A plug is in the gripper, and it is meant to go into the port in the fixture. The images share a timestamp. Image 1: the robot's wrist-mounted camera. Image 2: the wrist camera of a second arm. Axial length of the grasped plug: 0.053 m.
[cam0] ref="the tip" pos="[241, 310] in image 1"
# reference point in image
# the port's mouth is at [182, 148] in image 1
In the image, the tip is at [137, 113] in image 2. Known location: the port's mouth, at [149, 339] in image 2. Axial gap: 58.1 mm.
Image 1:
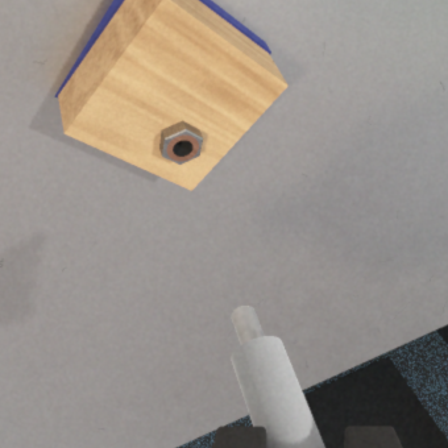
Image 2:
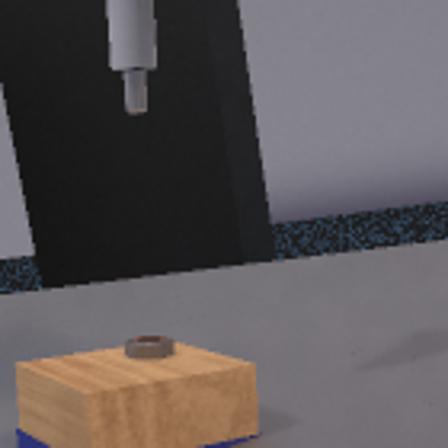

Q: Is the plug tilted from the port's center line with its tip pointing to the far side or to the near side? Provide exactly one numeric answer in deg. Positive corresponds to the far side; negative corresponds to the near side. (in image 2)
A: 0
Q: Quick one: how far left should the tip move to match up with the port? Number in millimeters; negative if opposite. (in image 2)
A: 0.1
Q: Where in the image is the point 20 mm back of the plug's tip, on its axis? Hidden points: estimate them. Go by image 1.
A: [270, 388]
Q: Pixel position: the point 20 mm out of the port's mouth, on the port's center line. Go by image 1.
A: [200, 195]
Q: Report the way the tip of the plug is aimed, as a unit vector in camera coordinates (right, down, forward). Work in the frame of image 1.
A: [-0.32, -0.73, 0.60]
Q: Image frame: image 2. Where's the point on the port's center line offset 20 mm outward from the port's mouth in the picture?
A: [145, 263]
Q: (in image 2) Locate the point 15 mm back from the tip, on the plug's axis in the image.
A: [133, 52]
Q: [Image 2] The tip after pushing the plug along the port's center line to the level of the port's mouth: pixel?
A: [149, 339]
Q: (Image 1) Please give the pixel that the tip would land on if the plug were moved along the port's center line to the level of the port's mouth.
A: [183, 149]
